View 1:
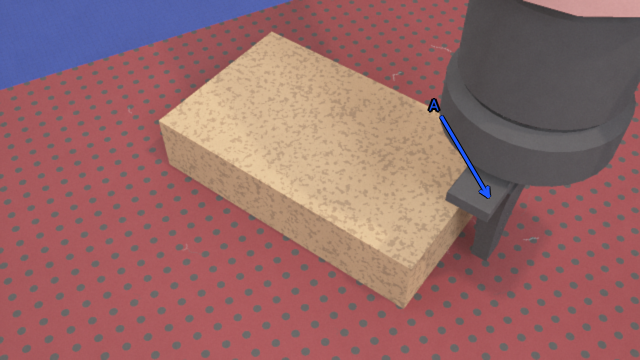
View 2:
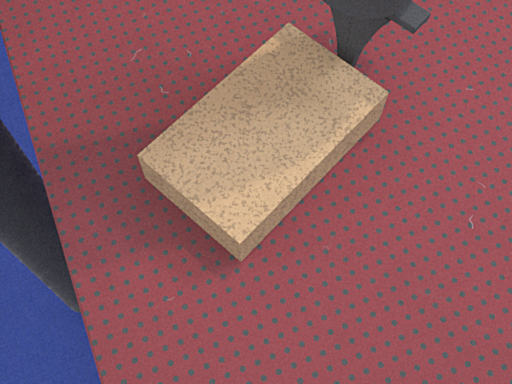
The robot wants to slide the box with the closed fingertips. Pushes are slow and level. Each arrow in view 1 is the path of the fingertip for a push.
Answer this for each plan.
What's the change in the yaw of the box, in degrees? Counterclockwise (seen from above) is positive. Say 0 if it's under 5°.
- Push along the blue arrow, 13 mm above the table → -14
